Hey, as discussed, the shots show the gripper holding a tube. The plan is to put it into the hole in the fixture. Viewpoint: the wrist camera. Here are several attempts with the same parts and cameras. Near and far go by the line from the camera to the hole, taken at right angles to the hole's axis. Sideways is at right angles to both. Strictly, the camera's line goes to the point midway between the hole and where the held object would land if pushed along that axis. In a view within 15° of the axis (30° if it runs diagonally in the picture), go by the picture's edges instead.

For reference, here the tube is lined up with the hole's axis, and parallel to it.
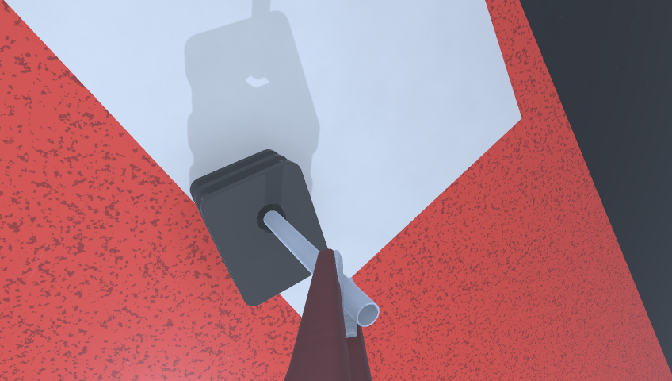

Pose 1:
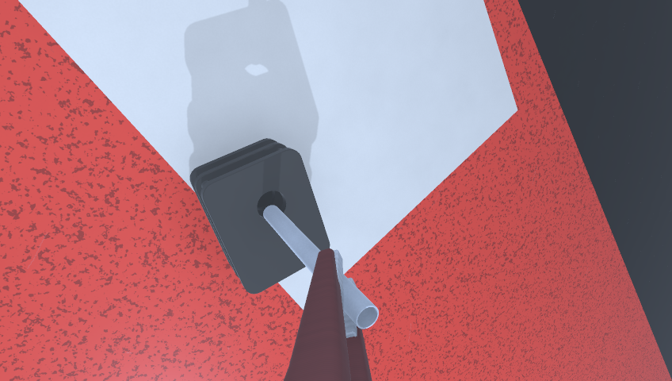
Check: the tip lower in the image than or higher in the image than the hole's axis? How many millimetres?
Lower, 3 mm
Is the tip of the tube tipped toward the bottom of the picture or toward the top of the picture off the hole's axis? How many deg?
Up, 3 deg
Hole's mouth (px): (271, 205)
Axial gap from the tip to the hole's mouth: 2 mm

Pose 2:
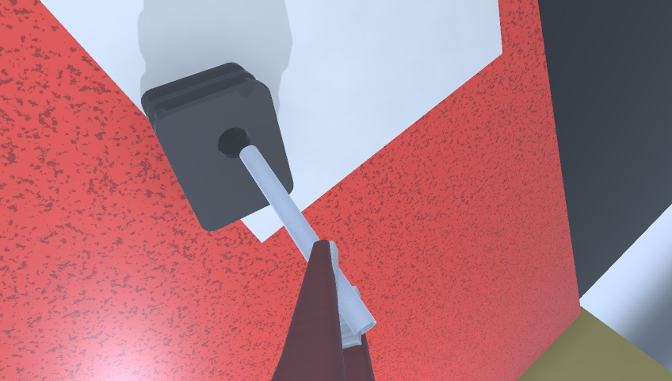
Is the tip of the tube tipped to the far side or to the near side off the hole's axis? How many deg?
Near side, 16 deg
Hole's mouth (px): (234, 143)
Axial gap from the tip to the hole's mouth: 13 mm

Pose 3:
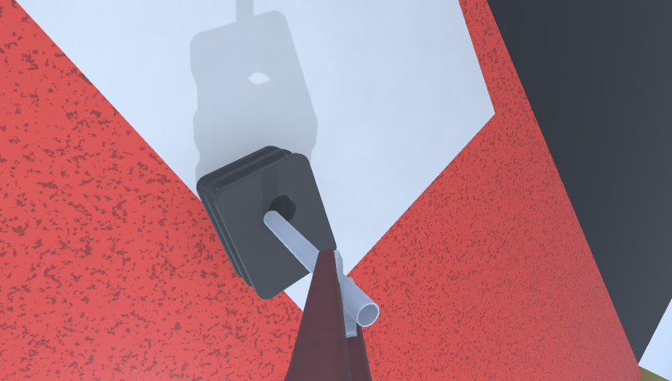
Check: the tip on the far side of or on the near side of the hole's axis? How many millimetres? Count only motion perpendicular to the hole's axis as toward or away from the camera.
Near side, 4 mm
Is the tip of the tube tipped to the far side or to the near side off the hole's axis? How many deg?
Far side, 3 deg
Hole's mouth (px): (282, 209)
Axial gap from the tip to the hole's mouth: 1 mm

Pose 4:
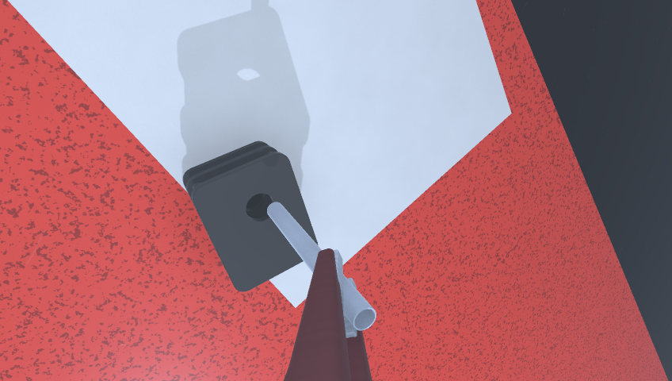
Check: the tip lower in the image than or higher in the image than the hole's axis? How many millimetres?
Higher, 2 mm
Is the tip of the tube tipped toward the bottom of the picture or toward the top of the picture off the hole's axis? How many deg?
Up, 3 deg
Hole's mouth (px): (260, 207)
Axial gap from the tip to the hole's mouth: 12 mm

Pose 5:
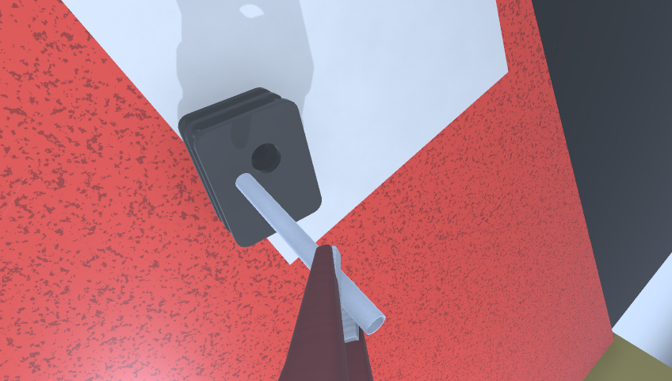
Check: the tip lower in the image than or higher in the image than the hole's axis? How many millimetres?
Lower, 5 mm
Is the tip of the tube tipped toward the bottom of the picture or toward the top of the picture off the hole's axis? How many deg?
Up, 13 deg
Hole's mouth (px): (266, 158)
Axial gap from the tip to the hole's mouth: 9 mm

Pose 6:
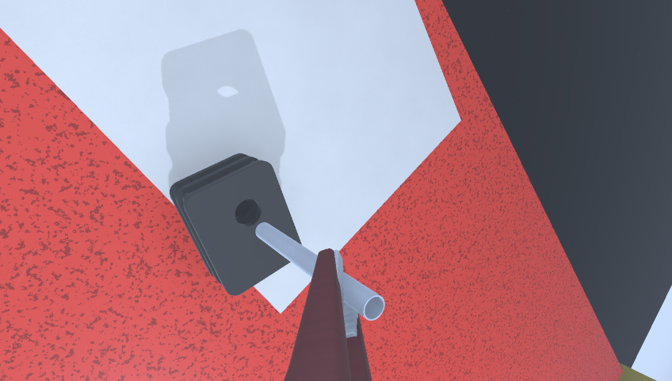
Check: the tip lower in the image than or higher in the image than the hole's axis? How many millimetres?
Lower, 2 mm
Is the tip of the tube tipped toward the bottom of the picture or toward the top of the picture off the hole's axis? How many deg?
Down, 1 deg
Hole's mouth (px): (248, 212)
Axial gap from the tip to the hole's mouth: 28 mm

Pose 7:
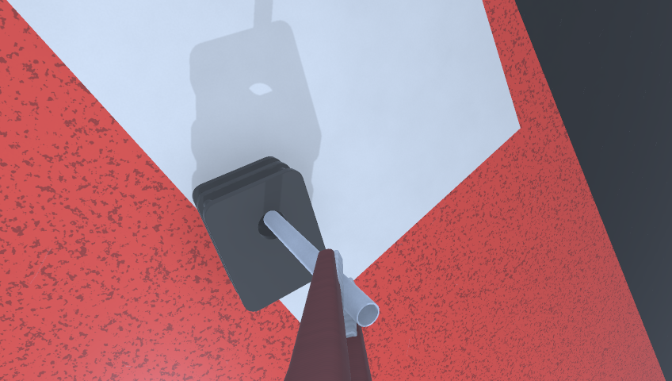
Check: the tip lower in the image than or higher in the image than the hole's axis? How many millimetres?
Higher, 4 mm
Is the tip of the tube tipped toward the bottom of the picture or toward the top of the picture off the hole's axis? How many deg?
0 deg
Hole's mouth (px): (272, 225)
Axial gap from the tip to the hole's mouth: 1 mm
